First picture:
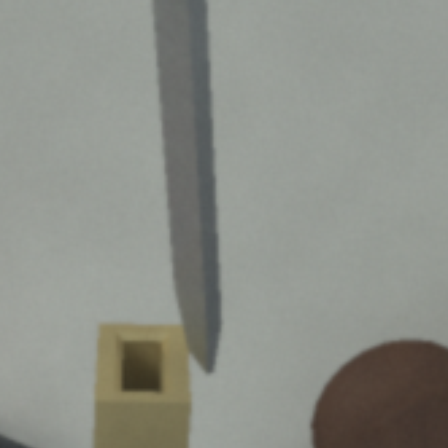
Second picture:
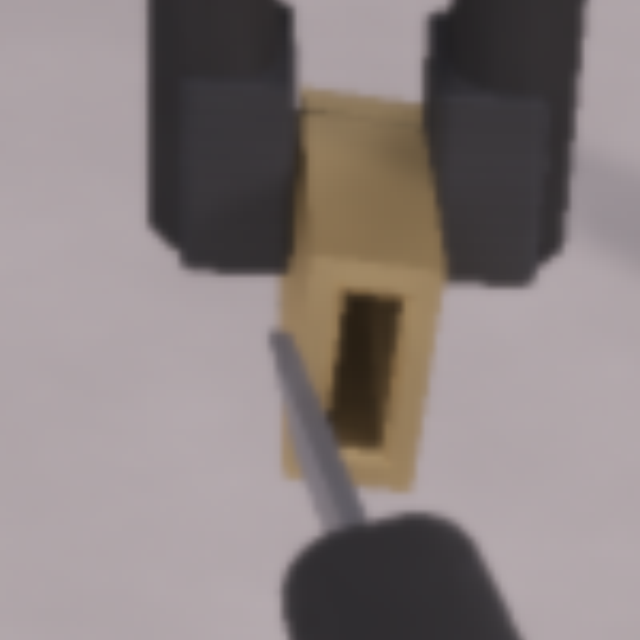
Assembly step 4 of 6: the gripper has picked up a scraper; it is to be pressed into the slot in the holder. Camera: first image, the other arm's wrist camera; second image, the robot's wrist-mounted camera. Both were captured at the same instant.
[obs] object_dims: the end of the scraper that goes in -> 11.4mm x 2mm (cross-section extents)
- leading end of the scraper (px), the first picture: (200, 361)
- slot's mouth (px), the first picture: (142, 360)
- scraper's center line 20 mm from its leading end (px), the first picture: (191, 212)
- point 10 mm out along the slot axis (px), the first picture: (145, 287)
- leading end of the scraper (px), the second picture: (280, 365)
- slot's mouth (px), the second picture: (363, 377)
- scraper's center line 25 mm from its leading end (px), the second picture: (324, 475)
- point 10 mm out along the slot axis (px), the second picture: (367, 425)
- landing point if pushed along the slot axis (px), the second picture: (280, 363)
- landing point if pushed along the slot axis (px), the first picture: (200, 363)
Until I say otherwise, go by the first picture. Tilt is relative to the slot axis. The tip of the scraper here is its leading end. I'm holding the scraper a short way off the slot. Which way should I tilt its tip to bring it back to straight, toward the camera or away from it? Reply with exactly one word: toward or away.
toward
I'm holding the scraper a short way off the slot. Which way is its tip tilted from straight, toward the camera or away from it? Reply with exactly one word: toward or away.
away
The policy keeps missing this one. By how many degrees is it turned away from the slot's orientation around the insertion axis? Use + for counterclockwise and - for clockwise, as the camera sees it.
18.7°
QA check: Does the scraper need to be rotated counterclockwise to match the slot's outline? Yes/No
No
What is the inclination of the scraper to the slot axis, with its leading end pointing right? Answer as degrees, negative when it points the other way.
6.9
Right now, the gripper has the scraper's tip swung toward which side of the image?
Right
